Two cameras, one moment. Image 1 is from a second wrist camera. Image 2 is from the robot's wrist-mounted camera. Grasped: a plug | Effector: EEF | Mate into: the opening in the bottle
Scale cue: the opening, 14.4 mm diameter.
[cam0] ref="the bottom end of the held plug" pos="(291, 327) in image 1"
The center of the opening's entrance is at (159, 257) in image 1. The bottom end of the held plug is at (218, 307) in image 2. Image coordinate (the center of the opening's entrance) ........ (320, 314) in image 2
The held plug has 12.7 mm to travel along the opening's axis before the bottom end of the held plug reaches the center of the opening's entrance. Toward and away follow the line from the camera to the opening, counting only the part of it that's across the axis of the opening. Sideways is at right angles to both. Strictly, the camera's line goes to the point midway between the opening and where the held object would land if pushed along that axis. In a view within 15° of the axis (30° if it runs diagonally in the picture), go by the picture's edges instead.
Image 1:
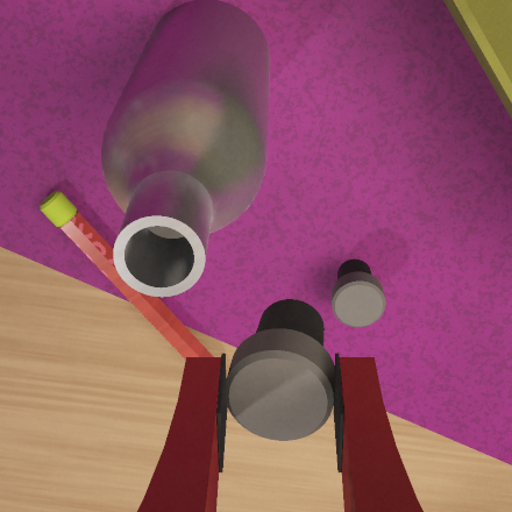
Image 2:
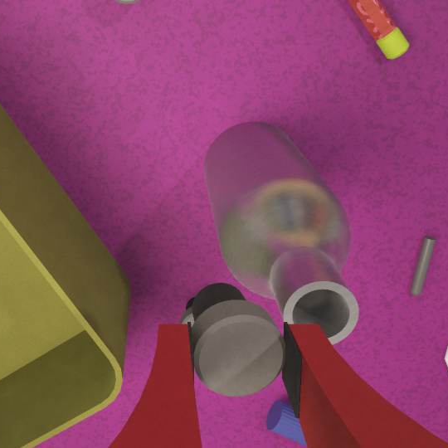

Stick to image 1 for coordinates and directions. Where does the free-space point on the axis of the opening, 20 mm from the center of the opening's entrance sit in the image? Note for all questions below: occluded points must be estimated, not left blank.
(146, 308)
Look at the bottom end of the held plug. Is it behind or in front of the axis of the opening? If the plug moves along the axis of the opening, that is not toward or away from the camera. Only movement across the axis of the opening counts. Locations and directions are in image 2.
In front
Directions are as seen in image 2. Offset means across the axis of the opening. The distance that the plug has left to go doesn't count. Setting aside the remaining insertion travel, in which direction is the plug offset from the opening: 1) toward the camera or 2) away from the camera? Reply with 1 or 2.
1
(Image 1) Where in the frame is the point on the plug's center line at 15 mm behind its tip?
(283, 372)
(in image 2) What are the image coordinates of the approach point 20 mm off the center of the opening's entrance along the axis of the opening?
(340, 356)
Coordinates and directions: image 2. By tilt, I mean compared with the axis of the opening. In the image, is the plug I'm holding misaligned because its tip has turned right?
No
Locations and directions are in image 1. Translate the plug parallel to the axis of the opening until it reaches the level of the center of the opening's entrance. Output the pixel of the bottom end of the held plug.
(291, 294)
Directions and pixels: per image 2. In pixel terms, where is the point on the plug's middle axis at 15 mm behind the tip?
(232, 339)
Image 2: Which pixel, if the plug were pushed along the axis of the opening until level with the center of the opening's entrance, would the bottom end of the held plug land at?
(214, 284)
